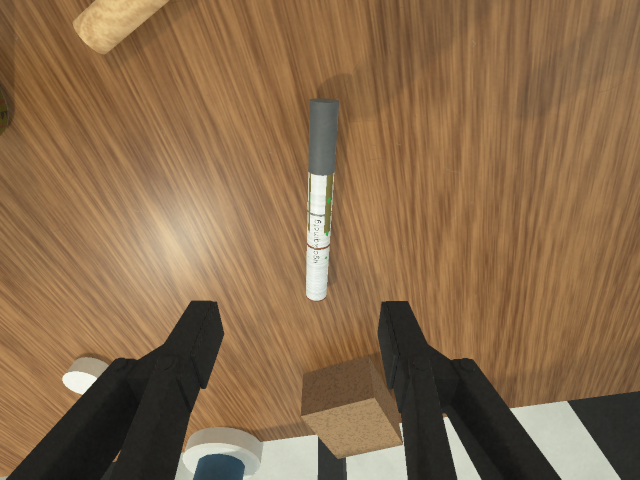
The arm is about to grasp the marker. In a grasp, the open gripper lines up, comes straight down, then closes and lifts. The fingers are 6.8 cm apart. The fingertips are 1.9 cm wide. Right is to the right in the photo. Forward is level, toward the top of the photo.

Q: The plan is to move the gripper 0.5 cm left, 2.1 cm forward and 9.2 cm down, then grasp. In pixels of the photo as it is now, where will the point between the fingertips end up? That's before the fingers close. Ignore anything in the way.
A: (298, 189)

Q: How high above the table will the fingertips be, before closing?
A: 0.6 cm

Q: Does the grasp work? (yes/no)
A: yes

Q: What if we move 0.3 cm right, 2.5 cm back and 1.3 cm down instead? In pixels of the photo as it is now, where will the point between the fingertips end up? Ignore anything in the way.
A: (309, 334)

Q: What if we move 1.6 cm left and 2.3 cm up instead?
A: (254, 363)
